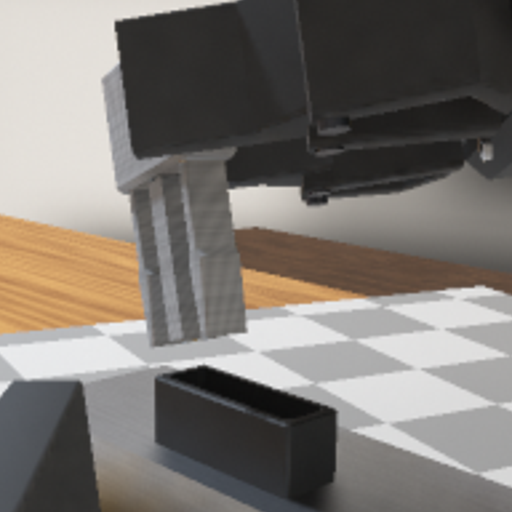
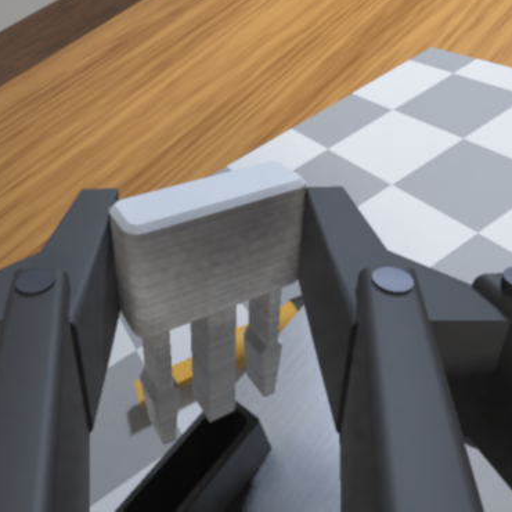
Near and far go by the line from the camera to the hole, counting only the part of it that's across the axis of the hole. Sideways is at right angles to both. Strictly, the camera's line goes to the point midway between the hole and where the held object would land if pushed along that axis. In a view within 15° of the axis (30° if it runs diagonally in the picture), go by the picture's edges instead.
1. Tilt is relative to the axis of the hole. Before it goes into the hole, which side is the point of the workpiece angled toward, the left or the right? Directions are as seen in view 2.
It's angled toward the left.
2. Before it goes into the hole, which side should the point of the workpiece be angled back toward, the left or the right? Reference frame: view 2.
It should be angled back toward the right.
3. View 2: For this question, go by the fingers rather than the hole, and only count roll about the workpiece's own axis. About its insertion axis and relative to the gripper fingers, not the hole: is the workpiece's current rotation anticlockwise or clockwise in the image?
anticlockwise
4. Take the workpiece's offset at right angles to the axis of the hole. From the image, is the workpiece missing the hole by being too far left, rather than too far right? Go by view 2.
No
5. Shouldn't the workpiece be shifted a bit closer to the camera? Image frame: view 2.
Yes
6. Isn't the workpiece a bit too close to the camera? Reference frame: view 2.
No
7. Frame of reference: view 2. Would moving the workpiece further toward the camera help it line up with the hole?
Yes
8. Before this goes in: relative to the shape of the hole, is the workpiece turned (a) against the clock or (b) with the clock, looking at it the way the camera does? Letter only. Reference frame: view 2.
b
